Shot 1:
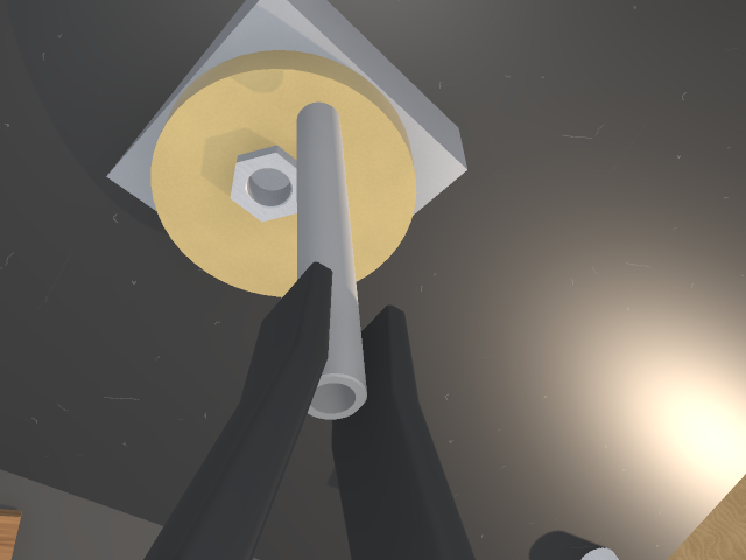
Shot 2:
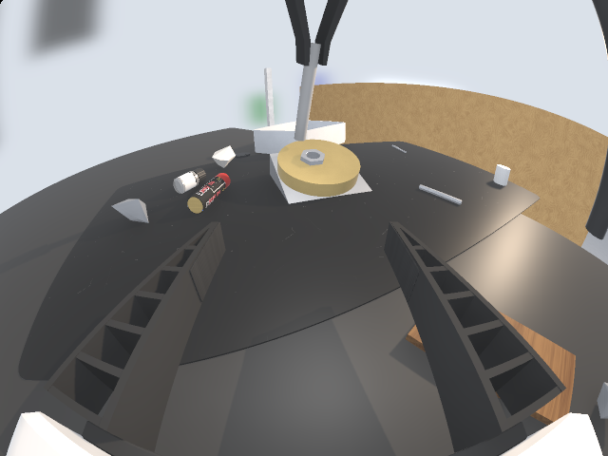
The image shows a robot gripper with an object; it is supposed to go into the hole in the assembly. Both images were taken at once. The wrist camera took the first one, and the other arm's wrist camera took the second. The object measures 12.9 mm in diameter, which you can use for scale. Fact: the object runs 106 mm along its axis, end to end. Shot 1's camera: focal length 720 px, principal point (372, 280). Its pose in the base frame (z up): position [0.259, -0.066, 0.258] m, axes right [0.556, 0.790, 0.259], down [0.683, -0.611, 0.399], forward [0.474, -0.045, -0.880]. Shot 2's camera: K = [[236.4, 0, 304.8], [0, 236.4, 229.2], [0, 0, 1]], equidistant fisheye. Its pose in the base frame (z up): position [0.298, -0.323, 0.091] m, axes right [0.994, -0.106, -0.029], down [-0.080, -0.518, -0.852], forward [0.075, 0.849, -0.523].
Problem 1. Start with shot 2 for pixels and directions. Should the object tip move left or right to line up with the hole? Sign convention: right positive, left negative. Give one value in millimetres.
15.5
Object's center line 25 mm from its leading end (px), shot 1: (320, 166)
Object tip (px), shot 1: (318, 122)
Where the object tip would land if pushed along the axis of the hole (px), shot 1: (318, 115)
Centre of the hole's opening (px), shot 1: (268, 188)
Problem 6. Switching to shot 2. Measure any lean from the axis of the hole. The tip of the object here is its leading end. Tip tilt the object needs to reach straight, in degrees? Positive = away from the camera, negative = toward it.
+2°
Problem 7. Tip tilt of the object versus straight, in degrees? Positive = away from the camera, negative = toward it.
-2°
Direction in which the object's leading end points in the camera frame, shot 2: [-0.13, 0.66, 0.74]
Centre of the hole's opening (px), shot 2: (313, 154)
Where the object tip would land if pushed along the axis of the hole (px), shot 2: (299, 141)
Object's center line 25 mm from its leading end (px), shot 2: (302, 118)
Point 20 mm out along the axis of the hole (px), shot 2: (314, 138)
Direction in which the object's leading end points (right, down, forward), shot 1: [-0.08, -0.65, 0.76]
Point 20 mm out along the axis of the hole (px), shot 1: (263, 222)
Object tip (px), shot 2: (299, 138)
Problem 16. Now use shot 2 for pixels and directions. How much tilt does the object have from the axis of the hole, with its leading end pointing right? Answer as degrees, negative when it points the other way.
-3
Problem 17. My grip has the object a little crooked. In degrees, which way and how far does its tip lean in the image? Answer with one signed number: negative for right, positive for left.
3°
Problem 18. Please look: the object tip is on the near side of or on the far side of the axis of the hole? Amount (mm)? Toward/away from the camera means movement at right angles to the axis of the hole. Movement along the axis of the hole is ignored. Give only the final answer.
26.2 mm to the far side
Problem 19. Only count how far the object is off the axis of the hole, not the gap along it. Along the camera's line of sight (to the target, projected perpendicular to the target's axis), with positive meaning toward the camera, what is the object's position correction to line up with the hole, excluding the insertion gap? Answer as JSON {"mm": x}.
{"mm": 26.2}
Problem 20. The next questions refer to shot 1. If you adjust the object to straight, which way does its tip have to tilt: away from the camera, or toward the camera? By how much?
Away from the camera, 2 degrees
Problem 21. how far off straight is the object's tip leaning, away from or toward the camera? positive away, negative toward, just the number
-2°
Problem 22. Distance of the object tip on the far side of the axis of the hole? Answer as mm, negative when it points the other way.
-27.6
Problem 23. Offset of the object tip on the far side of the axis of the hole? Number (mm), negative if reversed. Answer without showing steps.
-27.6
